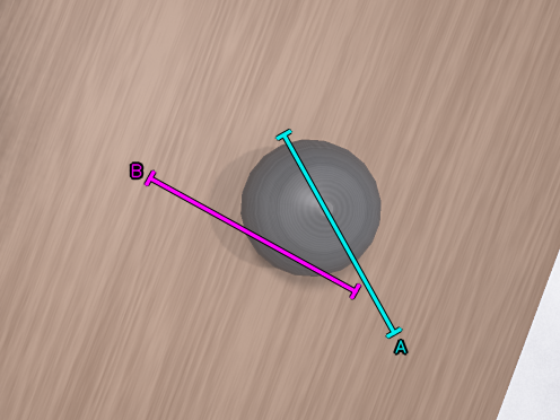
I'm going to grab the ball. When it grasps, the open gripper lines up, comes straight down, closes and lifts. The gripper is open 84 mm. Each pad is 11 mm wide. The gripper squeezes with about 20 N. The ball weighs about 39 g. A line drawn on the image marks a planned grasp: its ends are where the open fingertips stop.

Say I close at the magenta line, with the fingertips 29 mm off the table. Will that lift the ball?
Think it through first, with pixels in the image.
Open fingertips: [150, 178] and [355, 291]
Way in: clear.
The fingers overlap it by 17 mm from their tips.
They only catch its edge, so the first finger pushes it aside.
Answer: No.
